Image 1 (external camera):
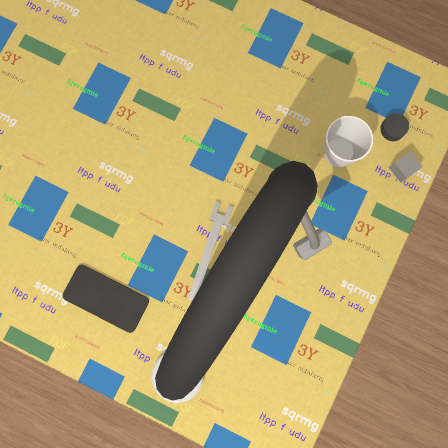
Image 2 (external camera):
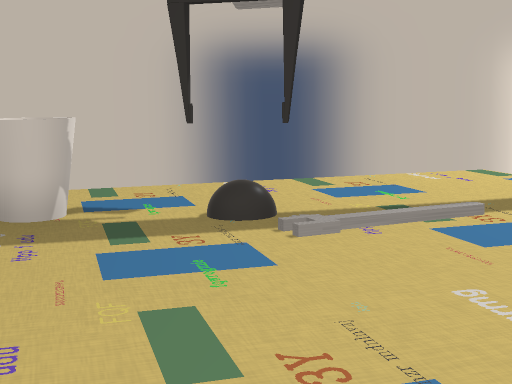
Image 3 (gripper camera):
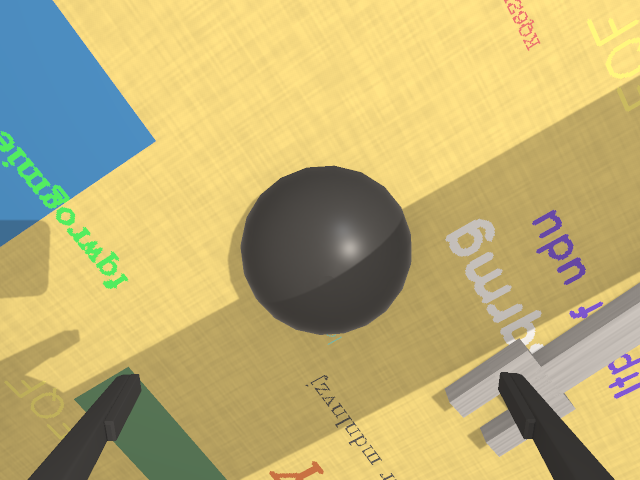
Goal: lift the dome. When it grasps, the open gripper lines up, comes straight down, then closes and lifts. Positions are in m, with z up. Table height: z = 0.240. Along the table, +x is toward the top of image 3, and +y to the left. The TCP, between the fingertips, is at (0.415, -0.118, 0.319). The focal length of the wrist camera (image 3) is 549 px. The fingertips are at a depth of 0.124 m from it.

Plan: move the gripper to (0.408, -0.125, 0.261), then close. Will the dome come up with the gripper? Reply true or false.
false

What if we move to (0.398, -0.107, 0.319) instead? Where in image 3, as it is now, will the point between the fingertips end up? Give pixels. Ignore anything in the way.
(274, 440)

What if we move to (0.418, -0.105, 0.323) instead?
(262, 374)

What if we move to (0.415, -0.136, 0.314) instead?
(397, 368)

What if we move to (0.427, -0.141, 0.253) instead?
(388, 232)

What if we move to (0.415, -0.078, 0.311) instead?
(156, 360)
